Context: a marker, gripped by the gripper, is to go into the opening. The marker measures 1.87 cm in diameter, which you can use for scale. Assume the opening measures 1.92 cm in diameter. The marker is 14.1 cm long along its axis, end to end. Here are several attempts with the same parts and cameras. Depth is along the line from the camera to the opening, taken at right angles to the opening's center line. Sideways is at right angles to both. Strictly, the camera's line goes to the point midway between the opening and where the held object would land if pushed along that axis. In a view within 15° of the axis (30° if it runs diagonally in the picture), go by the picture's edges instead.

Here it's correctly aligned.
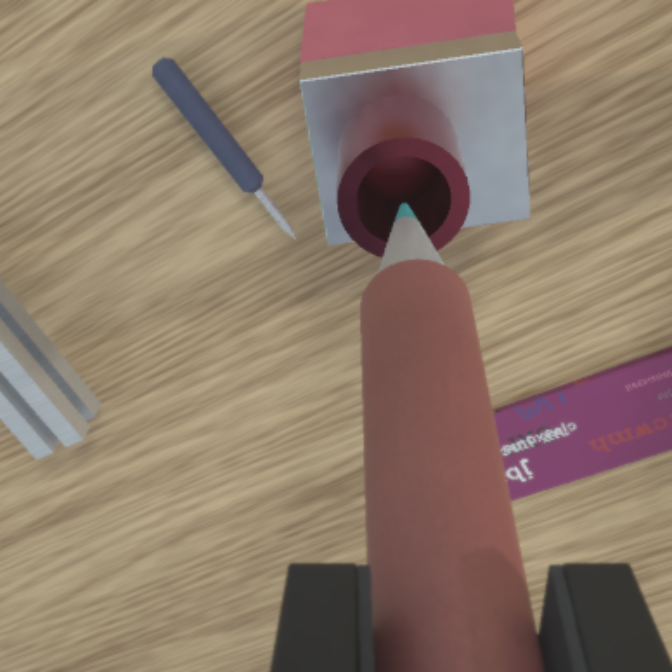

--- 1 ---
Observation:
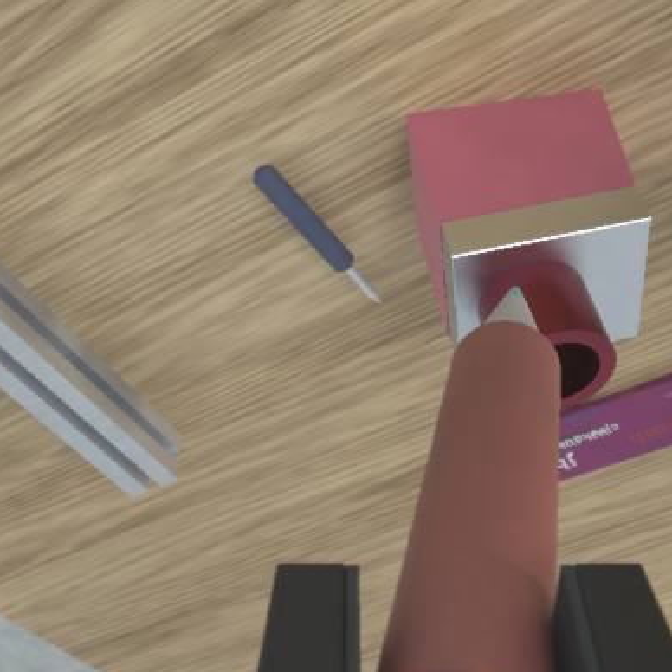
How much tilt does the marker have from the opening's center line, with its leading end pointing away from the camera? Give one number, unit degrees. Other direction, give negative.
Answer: 27

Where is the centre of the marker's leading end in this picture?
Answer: x=515, y=290

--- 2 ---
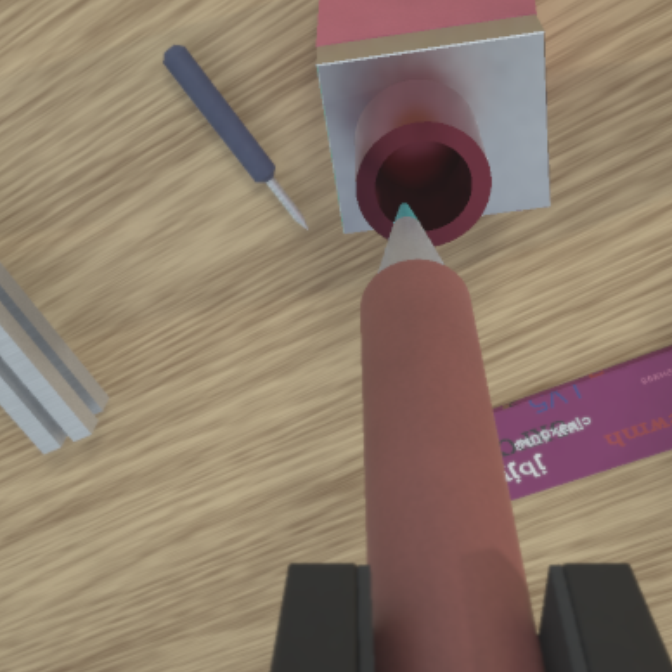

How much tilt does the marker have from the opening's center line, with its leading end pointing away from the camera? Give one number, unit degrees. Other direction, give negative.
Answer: 0

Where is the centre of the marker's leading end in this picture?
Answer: x=404, y=207

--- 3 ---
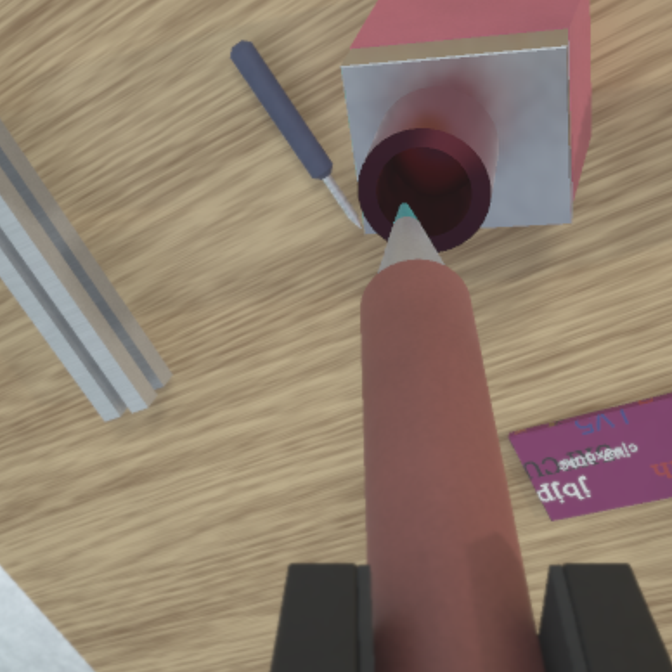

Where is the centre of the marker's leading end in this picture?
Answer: x=404, y=207

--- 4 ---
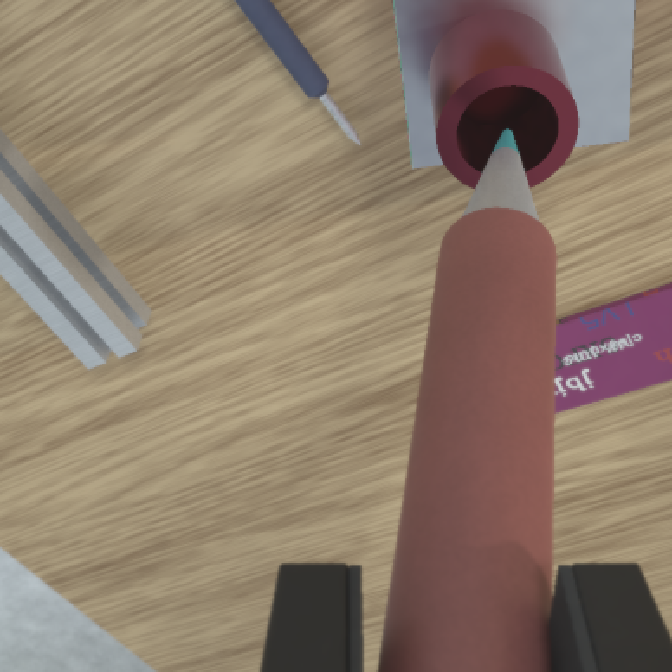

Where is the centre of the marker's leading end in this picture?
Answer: x=507, y=133

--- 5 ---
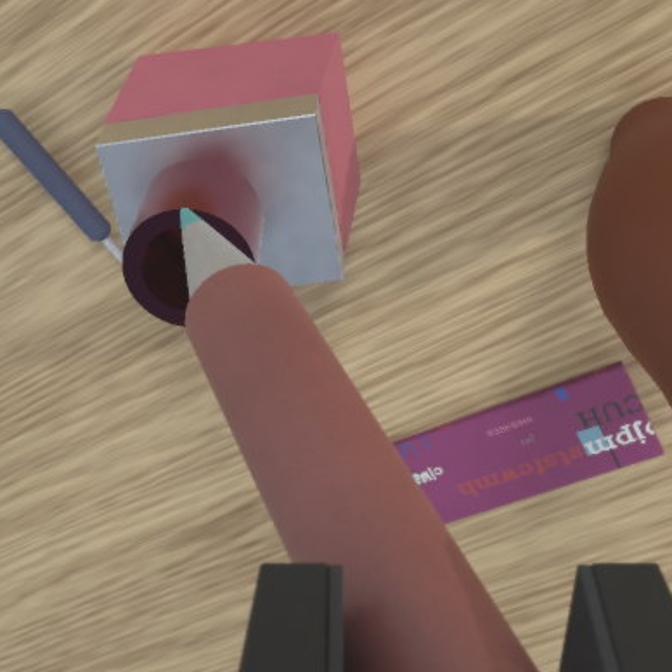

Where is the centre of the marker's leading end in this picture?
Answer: x=184, y=211

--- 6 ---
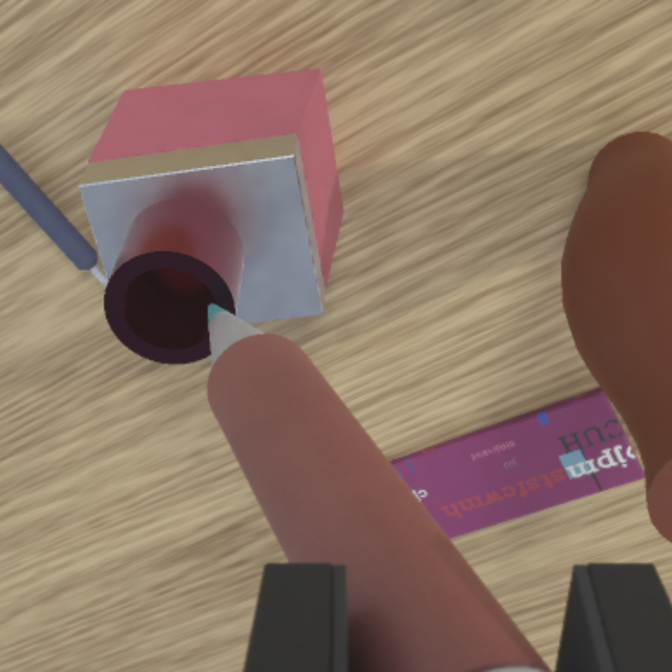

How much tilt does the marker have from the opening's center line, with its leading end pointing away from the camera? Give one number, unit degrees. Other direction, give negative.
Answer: 15

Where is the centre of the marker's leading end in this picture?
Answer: x=212, y=308

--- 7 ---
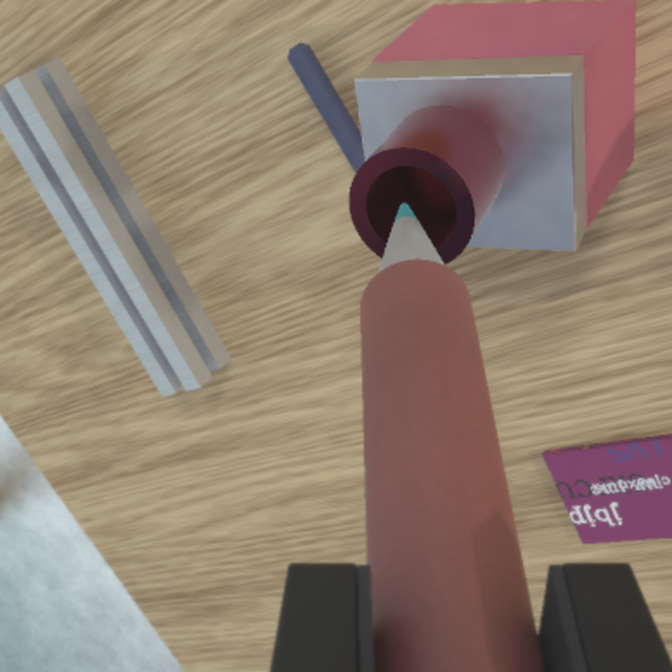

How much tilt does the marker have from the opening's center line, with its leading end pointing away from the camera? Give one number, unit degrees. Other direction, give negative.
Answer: 12

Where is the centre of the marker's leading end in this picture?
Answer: x=404, y=207
